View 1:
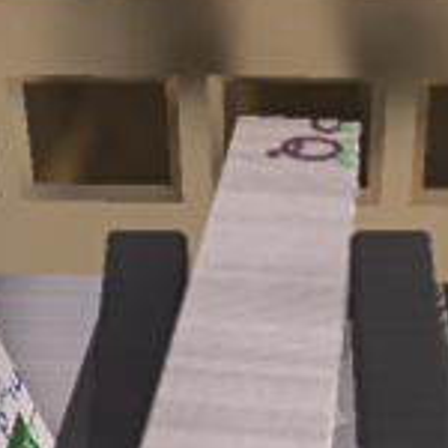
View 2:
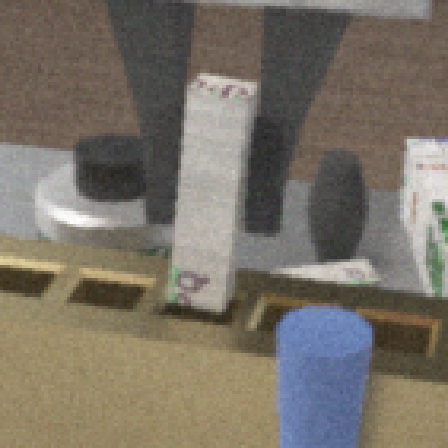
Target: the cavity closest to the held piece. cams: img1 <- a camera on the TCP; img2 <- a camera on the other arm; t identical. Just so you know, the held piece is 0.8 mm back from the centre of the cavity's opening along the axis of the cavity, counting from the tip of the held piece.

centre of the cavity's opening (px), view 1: (296, 143)
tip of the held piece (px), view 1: (298, 158)
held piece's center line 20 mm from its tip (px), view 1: (280, 254)
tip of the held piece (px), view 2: (200, 296)
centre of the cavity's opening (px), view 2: (199, 302)
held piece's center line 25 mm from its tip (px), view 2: (210, 209)
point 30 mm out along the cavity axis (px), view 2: (201, 196)
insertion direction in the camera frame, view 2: [-0.04, 0.89, 0.46]
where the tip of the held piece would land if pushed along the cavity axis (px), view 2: (200, 299)
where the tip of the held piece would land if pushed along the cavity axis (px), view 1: (298, 155)
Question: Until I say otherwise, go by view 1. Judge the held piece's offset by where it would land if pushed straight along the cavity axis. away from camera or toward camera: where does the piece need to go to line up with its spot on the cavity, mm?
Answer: toward camera, 1.6 mm
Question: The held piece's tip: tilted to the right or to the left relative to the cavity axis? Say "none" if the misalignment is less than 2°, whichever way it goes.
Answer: right
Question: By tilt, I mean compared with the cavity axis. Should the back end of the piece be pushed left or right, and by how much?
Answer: Right, 5°
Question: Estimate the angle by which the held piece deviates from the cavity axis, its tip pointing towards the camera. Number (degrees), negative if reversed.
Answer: 1
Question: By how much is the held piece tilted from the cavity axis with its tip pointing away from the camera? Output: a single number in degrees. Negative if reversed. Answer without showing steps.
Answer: -1
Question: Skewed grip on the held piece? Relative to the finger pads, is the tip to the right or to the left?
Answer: right
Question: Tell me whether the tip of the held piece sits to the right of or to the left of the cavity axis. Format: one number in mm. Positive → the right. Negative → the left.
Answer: 0.2
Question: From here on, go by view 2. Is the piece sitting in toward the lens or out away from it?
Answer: out
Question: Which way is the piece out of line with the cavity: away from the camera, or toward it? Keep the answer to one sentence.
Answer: It is out of line away from the camera.
